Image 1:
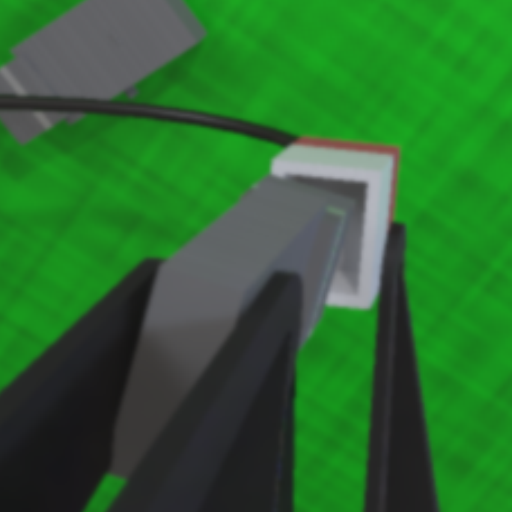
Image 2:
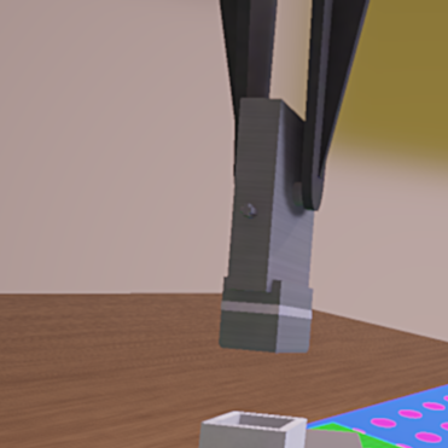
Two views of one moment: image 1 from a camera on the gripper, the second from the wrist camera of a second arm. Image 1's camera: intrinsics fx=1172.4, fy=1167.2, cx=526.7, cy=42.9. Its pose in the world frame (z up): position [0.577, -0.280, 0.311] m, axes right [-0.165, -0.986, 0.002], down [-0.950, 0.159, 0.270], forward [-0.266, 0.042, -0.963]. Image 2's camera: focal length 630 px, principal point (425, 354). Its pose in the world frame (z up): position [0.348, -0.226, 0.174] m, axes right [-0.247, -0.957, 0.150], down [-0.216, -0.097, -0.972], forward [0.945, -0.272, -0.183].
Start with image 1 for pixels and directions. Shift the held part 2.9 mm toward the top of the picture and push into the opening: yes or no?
No. That move goes the wrong way. Roll the held part 11° counterclockwise, as seen from its tail end. Shift the held part 2.9 mm toward the bottom of the picture. Then push it straight in.
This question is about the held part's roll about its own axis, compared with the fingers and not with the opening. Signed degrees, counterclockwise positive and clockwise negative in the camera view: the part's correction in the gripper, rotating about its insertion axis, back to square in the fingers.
11°
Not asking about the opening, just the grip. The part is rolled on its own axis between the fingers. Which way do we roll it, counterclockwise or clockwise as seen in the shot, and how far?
Counterclockwise, 11°
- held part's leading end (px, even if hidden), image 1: (297, 243)
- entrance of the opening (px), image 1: (321, 234)
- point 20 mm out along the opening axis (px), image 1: (295, 267)
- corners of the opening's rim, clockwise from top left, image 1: (284, 173), (368, 182), (357, 295), (274, 286)
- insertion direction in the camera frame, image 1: [0.03, -0.09, 1.00]
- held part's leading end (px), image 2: (265, 350)
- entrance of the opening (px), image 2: (258, 420)
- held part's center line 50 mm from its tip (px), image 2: (281, 145)
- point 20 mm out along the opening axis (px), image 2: (266, 337)
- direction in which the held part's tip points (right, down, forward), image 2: [-0.08, 1.00, 0.02]
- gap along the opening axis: 16.9 mm
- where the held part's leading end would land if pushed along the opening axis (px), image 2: (258, 419)
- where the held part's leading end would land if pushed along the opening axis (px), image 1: (319, 218)
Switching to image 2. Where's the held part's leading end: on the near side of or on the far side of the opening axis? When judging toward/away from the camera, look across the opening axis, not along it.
far side
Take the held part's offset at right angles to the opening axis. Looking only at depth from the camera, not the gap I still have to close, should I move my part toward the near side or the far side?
Toward the near side.
